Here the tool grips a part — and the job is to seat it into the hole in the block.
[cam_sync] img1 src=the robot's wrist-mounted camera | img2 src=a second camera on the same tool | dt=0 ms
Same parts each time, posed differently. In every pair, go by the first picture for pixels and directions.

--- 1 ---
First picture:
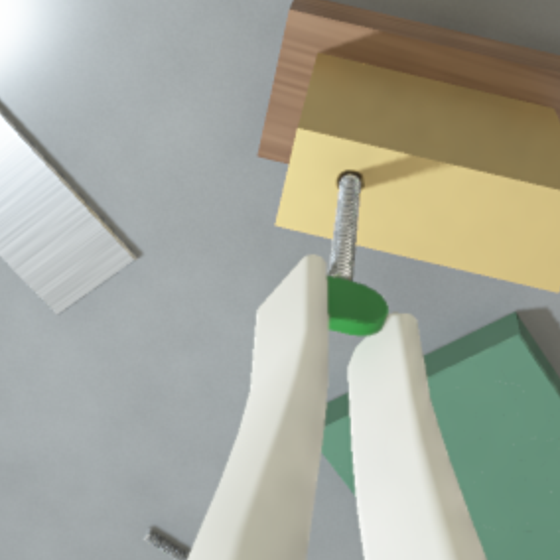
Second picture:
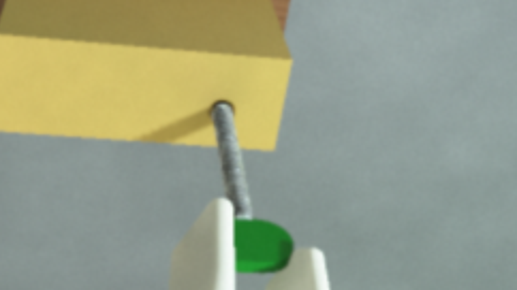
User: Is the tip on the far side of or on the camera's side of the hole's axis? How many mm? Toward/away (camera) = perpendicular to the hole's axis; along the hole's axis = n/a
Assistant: 0 mm
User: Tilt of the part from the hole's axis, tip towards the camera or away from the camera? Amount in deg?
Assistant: 0°
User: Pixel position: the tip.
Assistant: (350, 183)
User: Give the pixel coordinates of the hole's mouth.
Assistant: (350, 182)
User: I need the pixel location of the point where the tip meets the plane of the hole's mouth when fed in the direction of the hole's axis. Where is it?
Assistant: (350, 182)

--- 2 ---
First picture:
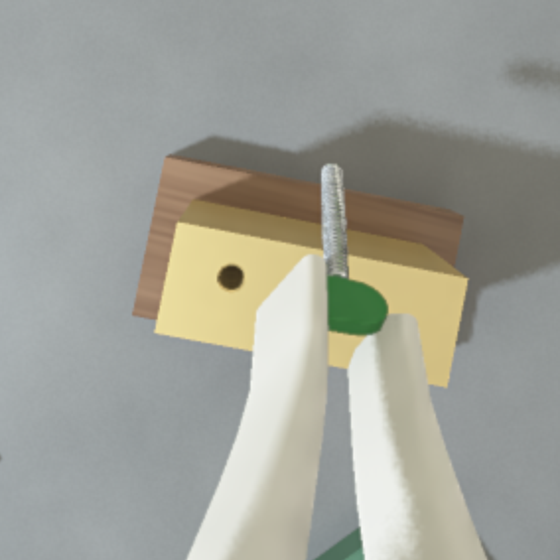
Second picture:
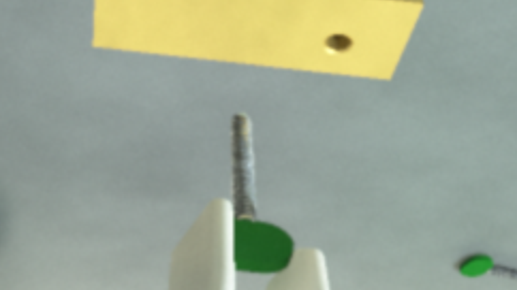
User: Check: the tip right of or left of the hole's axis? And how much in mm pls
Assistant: Right, 18 mm
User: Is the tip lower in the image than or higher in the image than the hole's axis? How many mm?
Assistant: Higher, 20 mm
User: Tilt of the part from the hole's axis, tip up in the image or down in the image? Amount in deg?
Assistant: Up, 25°
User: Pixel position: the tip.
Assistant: (331, 171)
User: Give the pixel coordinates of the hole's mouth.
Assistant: (231, 277)
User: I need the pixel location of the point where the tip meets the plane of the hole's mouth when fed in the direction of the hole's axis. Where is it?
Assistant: (330, 171)

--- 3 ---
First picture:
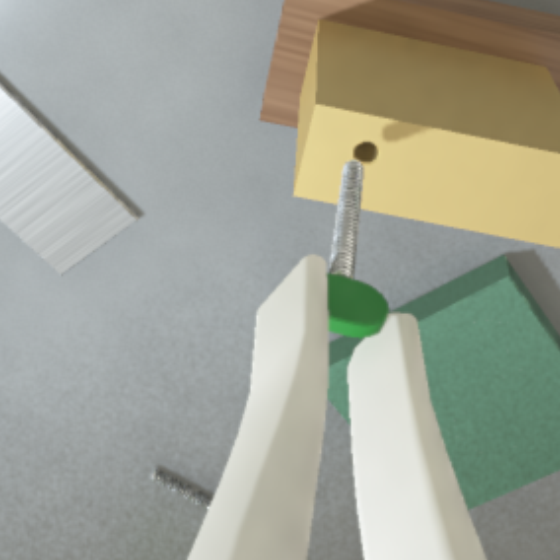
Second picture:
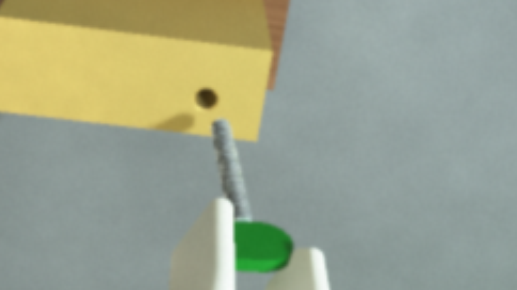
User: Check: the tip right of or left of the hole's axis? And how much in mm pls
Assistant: Left, 3 mm
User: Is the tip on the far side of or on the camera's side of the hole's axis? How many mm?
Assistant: Camera's side, 2 mm
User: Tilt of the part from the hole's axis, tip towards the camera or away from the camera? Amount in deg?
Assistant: Away, 1°
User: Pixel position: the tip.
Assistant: (353, 168)
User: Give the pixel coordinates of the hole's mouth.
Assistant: (366, 153)
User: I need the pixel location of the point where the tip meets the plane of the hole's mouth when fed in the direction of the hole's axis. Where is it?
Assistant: (352, 145)

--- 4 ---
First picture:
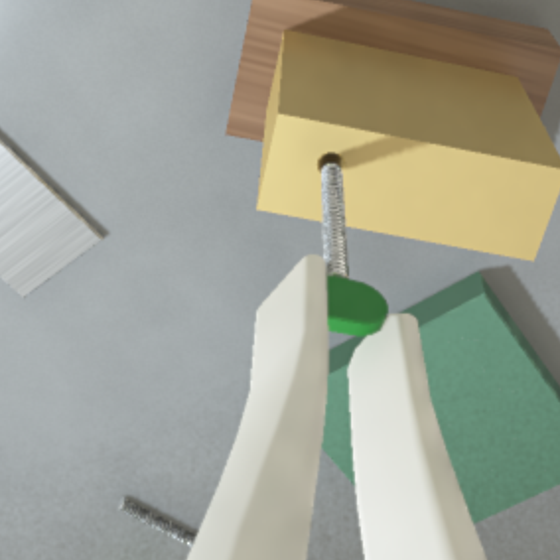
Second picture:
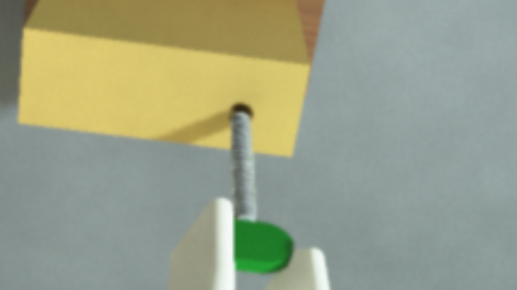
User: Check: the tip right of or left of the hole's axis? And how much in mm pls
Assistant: 0 mm
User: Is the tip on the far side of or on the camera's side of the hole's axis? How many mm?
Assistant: 0 mm
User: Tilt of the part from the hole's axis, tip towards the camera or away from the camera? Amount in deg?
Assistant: 0°
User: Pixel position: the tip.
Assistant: (331, 171)
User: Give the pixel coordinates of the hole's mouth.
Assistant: (331, 164)
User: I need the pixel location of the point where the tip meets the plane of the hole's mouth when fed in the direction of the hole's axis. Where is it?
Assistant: (331, 164)

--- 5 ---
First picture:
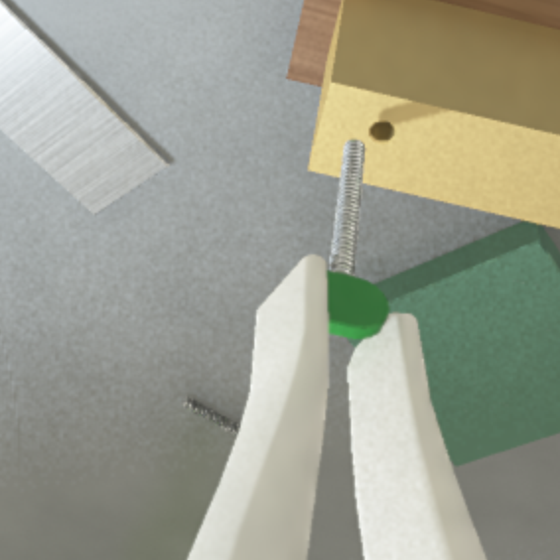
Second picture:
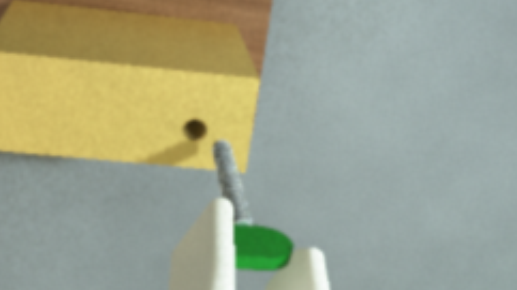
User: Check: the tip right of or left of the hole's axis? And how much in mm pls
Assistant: Left, 5 mm
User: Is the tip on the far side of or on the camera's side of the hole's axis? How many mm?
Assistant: Camera's side, 1 mm
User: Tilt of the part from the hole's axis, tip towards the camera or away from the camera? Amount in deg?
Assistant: 0°
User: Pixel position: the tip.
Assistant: (354, 146)
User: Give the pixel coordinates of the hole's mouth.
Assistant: (382, 132)
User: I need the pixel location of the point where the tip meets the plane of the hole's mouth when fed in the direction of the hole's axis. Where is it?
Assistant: (357, 124)

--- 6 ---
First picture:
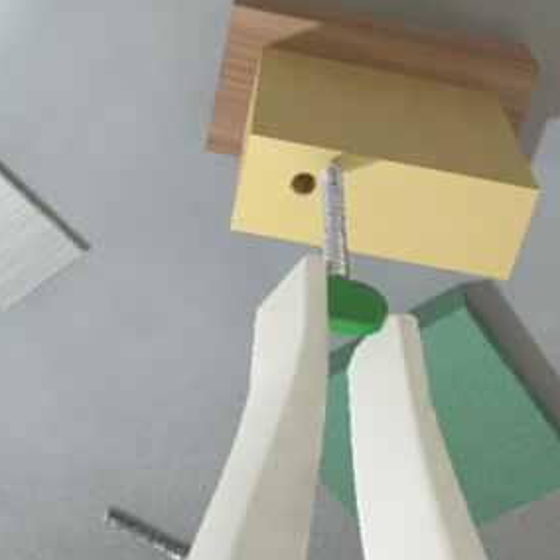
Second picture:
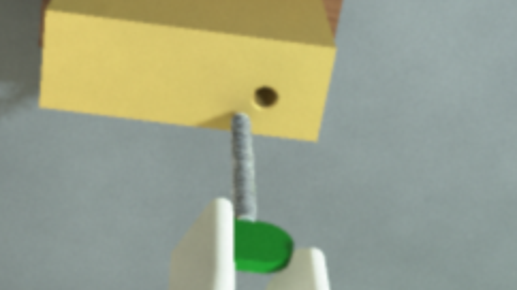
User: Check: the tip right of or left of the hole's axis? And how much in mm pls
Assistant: Right, 5 mm
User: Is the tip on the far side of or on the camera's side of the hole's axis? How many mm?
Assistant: Camera's side, 4 mm
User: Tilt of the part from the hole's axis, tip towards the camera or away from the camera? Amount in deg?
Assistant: 0°
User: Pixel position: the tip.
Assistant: (331, 171)
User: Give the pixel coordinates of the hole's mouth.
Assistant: (304, 184)
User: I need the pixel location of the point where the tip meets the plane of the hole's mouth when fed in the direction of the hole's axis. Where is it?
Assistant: (331, 167)
